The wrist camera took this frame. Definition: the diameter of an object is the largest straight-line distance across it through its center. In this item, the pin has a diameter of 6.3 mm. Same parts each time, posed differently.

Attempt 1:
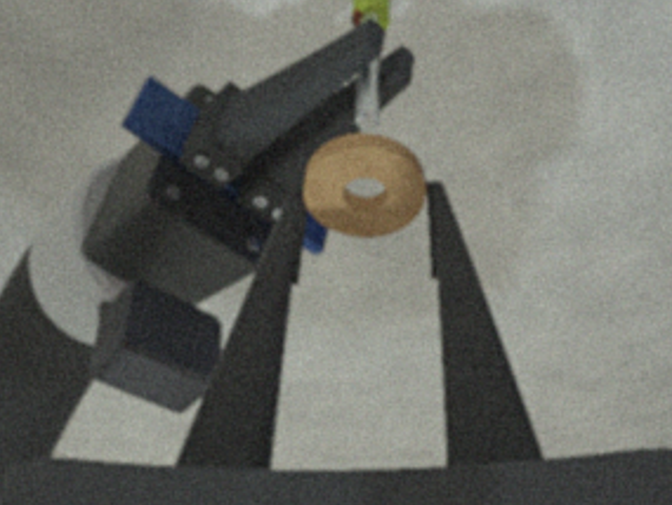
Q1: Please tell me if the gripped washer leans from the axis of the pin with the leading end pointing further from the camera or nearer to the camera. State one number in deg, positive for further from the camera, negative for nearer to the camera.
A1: 0
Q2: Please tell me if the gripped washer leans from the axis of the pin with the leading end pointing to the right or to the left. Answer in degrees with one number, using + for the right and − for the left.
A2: 0
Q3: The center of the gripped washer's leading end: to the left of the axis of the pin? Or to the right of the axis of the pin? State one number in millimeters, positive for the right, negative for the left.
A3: 0.0
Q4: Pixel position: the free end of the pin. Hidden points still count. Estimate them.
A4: (367, 123)

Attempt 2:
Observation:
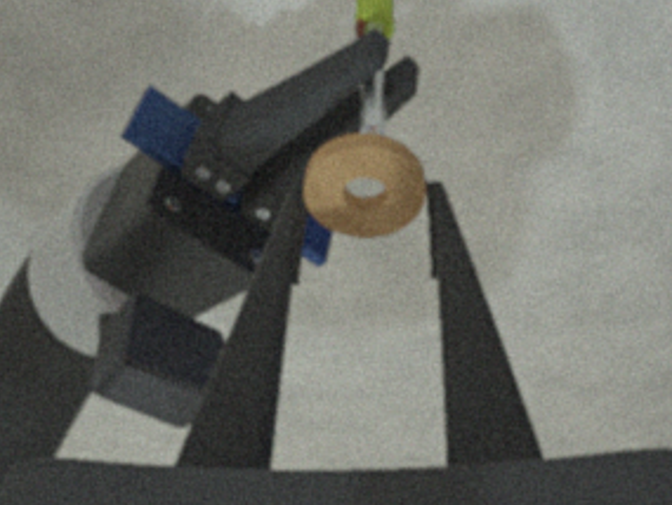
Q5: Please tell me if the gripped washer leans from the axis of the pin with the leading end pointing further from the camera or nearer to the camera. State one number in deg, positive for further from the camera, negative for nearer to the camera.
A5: 0
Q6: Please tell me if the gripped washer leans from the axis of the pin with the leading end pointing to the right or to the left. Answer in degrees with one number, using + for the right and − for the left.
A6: 0
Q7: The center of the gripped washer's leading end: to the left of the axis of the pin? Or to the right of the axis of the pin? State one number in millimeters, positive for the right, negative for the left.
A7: -1.5
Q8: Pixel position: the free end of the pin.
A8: (372, 136)
